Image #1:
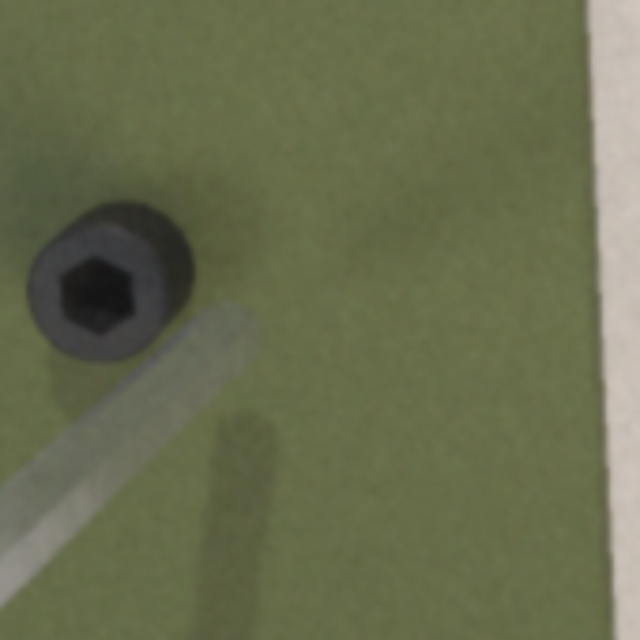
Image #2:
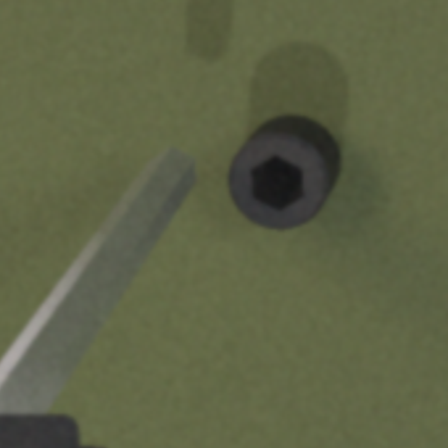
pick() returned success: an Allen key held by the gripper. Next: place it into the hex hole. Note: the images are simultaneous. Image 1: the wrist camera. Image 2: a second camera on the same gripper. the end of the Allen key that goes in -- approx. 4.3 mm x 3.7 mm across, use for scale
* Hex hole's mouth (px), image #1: (97, 295)
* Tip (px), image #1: (230, 332)
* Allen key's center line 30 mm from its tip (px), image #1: (56, 493)
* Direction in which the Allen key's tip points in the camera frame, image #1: [0.04, -0.12, 0.99]
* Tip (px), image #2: (174, 169)
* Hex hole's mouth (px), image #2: (277, 183)
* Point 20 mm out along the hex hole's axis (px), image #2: (219, 266)
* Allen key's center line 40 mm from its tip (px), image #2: (34, 371)
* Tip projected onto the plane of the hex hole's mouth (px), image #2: (179, 163)
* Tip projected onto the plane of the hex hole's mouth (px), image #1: (237, 324)
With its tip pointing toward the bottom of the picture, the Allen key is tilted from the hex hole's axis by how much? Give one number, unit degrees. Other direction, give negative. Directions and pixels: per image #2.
-1
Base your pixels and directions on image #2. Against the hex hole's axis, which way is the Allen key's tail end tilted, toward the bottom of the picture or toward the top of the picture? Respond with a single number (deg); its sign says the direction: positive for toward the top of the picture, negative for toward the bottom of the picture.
-1
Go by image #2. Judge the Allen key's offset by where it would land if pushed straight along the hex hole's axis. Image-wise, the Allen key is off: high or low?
High
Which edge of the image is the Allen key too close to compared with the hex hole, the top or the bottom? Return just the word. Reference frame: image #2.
top
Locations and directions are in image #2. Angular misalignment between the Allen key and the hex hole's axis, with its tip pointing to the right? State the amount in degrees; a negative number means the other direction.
-2
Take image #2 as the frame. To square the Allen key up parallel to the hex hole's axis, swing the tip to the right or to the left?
Right
